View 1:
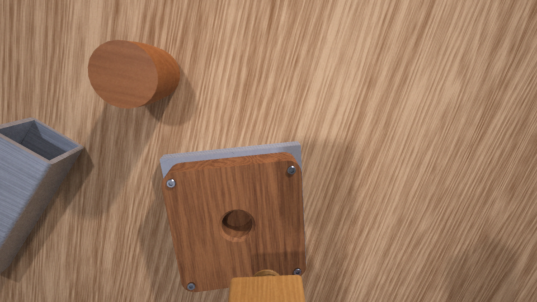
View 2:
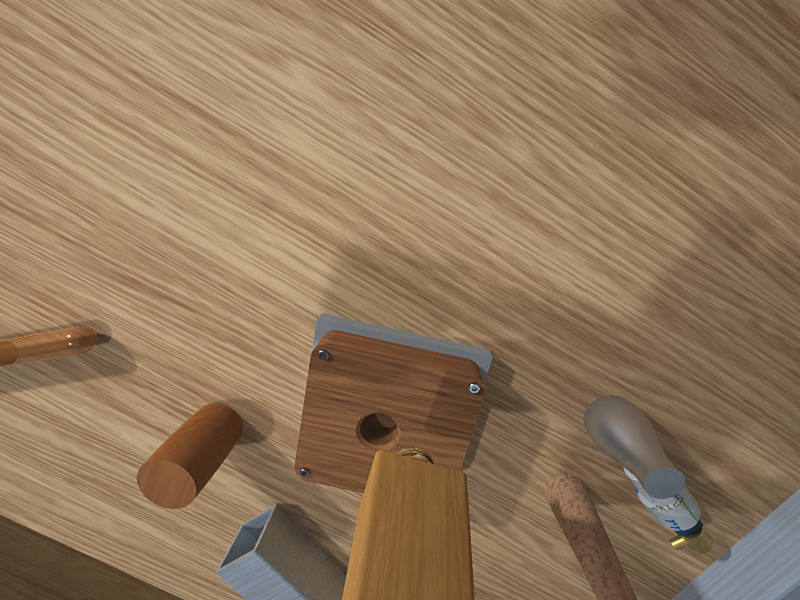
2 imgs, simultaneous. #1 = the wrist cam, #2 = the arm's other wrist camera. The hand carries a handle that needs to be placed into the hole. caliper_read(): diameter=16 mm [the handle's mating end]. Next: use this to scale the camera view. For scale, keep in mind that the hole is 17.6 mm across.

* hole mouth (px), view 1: x=237, y=226
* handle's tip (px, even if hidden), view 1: x=266, y=282
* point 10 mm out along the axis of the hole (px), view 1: x=236, y=236
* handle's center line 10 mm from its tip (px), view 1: x=267, y=298
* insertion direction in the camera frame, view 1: [-0.10, -0.28, 0.95]
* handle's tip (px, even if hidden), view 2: x=413, y=462
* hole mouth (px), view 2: x=378, y=432
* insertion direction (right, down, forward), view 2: [0.06, -0.29, 0.96]
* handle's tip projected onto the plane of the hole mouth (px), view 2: x=414, y=414
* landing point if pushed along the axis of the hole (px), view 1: x=262, y=244
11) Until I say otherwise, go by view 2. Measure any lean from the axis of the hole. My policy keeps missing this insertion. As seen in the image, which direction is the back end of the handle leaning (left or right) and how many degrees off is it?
Left, 2 degrees
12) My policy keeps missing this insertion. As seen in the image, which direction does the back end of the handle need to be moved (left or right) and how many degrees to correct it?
Right, 2 degrees
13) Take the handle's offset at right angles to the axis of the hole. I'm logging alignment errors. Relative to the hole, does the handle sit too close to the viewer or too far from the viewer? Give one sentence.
It sits too close to the viewer.
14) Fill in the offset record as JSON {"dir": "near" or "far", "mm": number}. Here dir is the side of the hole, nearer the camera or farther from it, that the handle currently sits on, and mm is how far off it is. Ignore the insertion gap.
{"dir": "near", "mm": 11.5}
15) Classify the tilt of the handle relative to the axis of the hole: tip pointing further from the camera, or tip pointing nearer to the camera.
nearer
